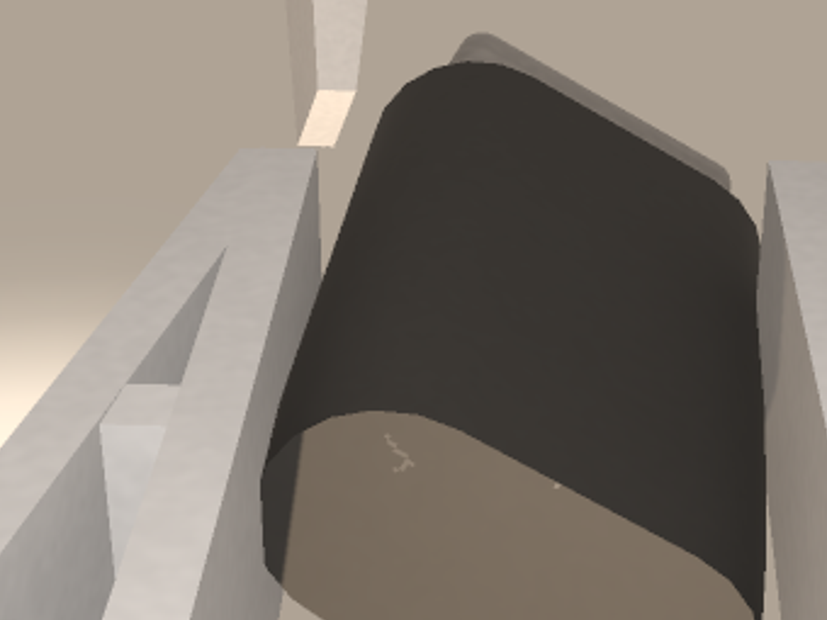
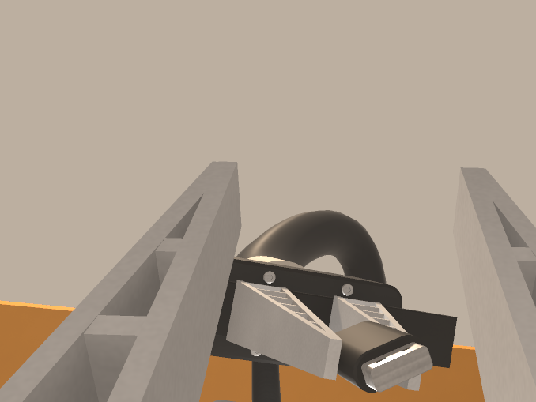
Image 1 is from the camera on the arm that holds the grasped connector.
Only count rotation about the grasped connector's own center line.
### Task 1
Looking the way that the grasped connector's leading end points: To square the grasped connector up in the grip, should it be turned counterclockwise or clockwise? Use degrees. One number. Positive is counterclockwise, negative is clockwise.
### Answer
29

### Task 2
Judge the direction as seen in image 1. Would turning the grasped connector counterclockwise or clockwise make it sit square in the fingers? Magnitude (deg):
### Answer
Counterclockwise, 29°

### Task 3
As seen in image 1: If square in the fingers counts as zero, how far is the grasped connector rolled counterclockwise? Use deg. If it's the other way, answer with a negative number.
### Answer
-29

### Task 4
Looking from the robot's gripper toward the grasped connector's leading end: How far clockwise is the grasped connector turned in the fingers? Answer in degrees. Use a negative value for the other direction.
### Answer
29
